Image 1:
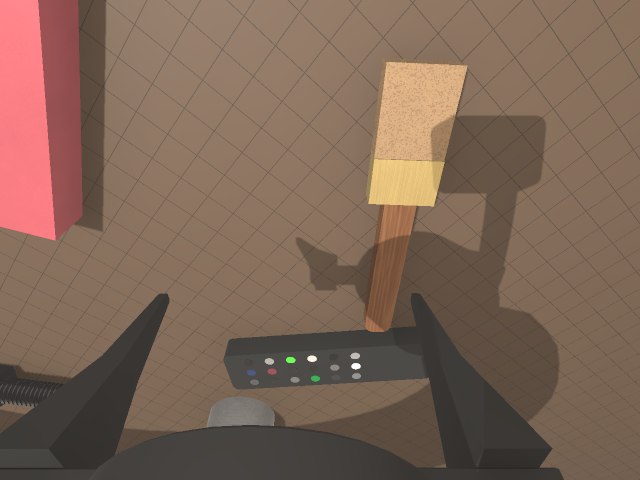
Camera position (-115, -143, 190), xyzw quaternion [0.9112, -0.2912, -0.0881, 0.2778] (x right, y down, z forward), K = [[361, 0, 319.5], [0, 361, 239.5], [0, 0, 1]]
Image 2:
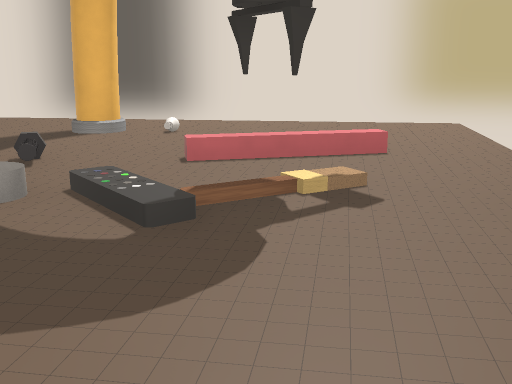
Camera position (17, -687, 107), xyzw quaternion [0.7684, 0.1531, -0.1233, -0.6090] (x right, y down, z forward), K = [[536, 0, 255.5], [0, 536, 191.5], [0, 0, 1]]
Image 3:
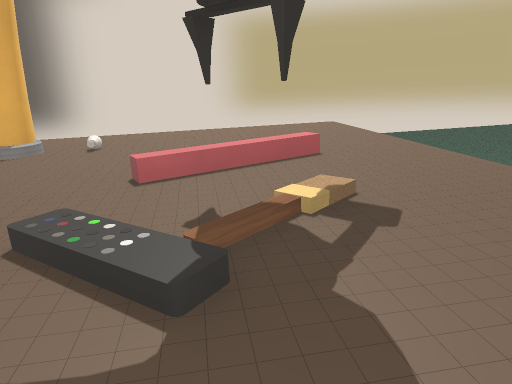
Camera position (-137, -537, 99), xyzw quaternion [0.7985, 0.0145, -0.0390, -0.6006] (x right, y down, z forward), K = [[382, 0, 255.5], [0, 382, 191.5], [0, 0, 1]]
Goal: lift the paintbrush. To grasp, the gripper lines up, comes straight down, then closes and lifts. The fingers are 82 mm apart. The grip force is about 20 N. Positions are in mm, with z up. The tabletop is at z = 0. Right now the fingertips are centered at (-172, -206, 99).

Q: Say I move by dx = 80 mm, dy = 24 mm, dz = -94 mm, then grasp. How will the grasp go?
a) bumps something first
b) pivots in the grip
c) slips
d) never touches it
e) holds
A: d
